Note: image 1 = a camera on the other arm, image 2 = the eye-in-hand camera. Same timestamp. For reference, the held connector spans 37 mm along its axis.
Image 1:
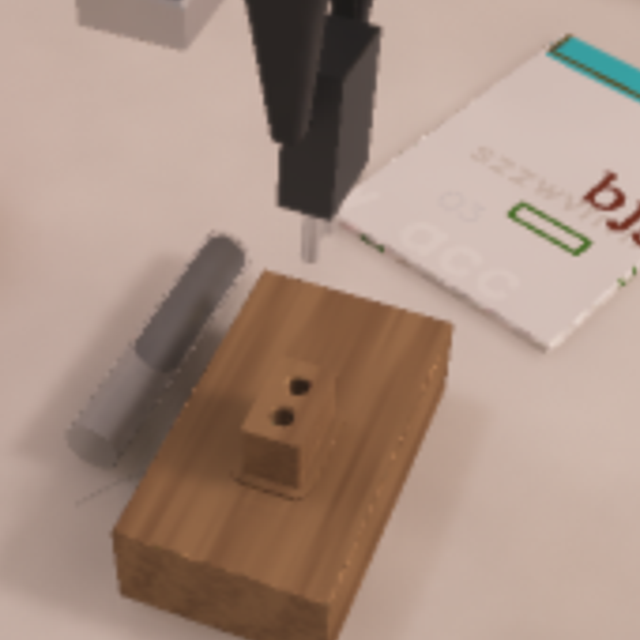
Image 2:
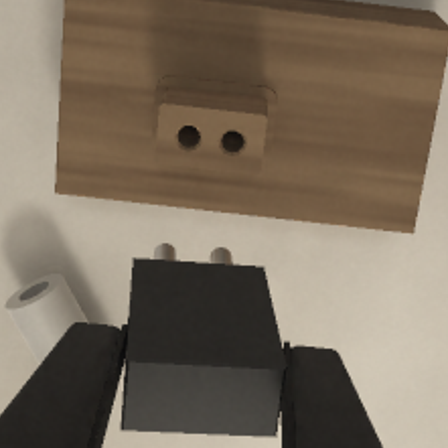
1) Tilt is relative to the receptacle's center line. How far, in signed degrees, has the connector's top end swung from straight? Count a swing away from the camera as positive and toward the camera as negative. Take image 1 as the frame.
+5°
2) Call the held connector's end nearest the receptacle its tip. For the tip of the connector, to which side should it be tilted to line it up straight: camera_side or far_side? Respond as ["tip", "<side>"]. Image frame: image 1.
["tip", "far_side"]
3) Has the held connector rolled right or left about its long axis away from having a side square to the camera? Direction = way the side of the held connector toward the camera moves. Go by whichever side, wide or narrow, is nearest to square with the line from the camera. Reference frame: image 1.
Left
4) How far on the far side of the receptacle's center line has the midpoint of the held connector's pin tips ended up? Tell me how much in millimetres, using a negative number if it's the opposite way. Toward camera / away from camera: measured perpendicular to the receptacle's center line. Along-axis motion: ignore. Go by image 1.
-2
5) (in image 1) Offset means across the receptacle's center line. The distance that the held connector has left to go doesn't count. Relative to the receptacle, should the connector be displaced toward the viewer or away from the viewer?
Away from the viewer
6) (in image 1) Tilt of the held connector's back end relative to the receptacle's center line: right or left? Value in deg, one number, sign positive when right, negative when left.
2
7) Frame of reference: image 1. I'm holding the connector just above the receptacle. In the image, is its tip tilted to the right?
No
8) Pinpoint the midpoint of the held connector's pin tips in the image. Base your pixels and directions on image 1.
(318, 243)
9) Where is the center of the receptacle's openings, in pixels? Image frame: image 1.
(290, 400)
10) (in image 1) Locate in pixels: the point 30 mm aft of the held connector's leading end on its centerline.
(331, 83)
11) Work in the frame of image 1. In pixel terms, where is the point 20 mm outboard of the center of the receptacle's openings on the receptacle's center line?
(291, 325)
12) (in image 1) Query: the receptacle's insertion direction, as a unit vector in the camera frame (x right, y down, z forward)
[-0.01, 0.67, 0.74]
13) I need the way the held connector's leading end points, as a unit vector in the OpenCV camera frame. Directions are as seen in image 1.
[-0.05, 0.74, 0.68]
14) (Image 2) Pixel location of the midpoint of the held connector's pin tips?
(193, 255)
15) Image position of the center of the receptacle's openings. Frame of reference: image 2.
(210, 139)
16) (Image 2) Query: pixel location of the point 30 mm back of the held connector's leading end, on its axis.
(201, 367)
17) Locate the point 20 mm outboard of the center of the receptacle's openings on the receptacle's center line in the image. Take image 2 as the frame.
(204, 176)
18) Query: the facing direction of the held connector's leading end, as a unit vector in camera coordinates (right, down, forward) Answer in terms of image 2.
[-0.10, -0.36, 0.93]
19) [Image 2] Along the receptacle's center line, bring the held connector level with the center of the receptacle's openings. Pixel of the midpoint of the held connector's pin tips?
(208, 163)
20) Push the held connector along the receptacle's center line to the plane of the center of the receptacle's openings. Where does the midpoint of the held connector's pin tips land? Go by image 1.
(313, 407)
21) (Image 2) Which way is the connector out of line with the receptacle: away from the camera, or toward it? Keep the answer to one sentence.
It is out of line away from the camera.
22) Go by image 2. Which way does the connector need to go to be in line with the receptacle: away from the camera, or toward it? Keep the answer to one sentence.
It needs to go toward the camera.
